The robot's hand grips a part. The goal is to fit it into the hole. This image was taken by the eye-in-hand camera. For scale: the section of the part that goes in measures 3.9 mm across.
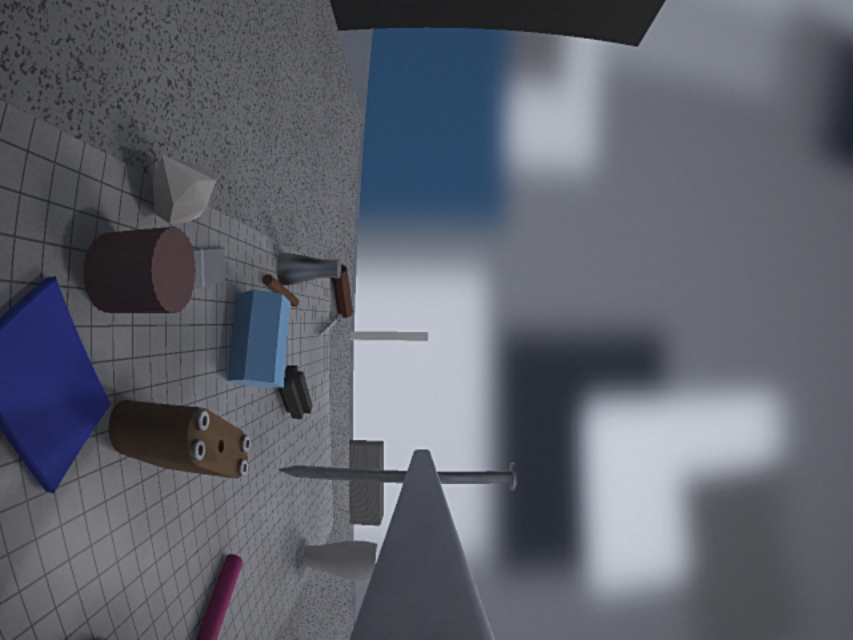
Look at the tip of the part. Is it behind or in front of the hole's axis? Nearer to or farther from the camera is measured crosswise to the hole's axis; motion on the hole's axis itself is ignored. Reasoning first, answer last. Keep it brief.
Leading end at [278, 469], hole at [221, 446]
Gap along the axis ≈ 18.0 mm
Pushed straight in, it lands at [226, 464]
Its miss has a component of 6.7 px away from the viewer
Scale that way ≈ 1.34 px/mm
Offset = 6.7 / 1.34 = 5.0 mm
Answer: behind
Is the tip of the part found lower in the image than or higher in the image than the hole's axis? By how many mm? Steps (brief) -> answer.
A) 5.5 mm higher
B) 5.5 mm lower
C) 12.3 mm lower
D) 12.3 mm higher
Leading end at [278, 469], hole at [221, 446]
Gap along the axis ≈ 18.0 mm
Pushed straight in, it lands at [226, 464]
Its miss has a component of 17.4 px toward the bottom of the picture
Scale that way ≈ 3.14 px/mm
Offset = 17.4 / 3.14 = 5.5 mm
Answer: B
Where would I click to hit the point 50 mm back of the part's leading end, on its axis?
[441, 477]
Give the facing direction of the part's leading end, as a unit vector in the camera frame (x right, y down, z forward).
[-1.00, -0.01, 0.02]
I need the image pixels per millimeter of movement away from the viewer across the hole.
1.4
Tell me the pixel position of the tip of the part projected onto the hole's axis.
[274, 451]
